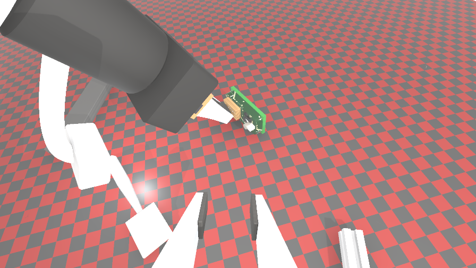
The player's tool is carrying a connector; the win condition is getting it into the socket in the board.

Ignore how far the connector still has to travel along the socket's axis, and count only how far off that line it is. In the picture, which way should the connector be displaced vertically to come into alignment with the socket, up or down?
Down
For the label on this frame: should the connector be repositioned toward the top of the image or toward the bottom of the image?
Bottom
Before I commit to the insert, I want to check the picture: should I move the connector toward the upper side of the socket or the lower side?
Move it toward the lower side in the picture.
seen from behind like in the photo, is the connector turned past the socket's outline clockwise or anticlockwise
clockwise
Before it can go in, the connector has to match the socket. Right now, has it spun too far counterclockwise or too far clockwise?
clockwise
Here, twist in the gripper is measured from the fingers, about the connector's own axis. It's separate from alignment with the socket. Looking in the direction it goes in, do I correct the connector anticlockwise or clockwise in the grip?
anticlockwise
